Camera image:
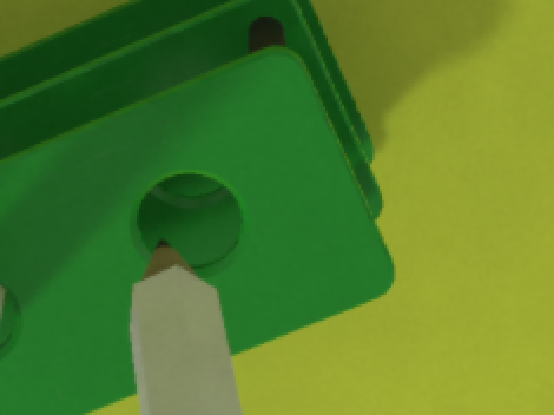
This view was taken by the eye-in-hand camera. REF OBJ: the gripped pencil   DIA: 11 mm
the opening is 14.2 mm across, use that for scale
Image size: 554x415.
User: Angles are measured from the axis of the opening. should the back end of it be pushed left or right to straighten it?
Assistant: left
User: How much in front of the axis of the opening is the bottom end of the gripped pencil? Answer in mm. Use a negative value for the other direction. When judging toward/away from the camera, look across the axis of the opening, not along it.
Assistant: 8.3
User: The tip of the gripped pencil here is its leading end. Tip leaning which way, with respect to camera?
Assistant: Away from the camera.
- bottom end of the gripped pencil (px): [162, 243]
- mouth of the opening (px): [189, 225]
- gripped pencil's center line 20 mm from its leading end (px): [173, 312]
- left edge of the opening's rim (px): [136, 223]
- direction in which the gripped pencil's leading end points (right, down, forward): [-0.14, -0.51, 0.85]
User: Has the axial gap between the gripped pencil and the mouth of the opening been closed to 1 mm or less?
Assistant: no
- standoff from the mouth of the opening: 22.5 mm
